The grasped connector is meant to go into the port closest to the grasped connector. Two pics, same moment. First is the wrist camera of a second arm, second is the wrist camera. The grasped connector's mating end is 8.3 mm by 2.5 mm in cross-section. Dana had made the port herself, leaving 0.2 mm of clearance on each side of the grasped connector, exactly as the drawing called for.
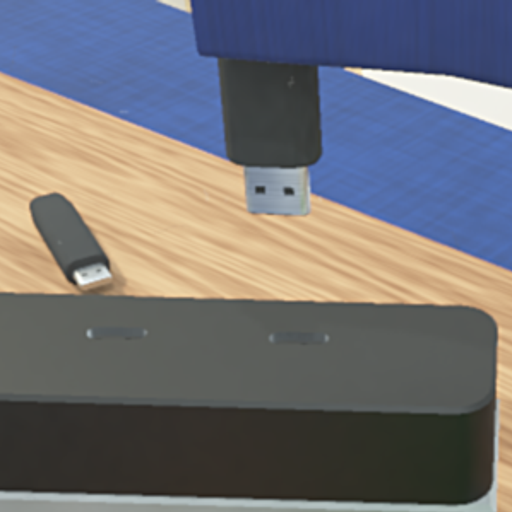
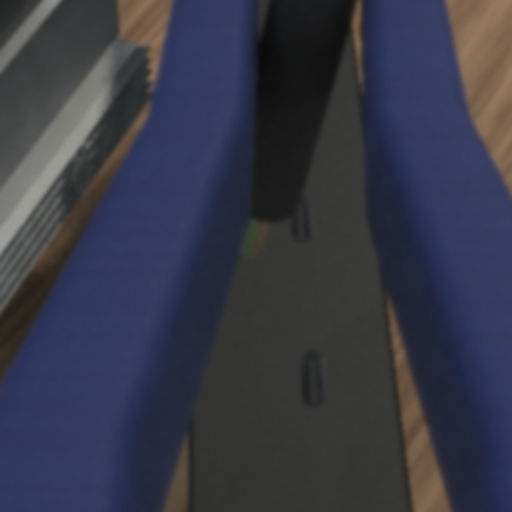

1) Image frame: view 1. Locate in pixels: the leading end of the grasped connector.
(278, 212)
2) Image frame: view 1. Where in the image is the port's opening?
(298, 338)
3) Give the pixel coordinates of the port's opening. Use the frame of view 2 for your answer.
(313, 377)
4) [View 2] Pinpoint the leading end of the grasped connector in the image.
(250, 231)
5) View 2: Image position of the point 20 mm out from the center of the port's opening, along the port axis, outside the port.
(313, 260)
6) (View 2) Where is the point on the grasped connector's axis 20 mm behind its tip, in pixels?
(286, 97)
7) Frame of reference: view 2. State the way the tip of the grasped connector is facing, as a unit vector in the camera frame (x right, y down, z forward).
[-0.21, 0.81, 0.54]
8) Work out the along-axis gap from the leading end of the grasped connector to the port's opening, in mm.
25.8 mm
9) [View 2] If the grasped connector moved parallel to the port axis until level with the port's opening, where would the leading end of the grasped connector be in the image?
(254, 386)
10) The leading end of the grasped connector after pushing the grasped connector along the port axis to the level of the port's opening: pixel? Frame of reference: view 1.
(297, 368)
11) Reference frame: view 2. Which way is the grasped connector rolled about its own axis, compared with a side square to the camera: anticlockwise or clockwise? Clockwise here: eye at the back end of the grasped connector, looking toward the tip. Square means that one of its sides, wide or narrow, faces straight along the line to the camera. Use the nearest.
Anticlockwise
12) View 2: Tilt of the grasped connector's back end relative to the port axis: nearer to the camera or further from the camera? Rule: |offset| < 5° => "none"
none
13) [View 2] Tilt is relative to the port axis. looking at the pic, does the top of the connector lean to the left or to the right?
right
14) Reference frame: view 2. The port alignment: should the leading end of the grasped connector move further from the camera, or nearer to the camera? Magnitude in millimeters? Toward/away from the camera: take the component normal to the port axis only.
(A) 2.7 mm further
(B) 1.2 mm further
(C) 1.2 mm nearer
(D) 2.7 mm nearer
B
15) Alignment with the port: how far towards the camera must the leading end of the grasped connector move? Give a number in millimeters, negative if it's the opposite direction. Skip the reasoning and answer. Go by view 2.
-1.2
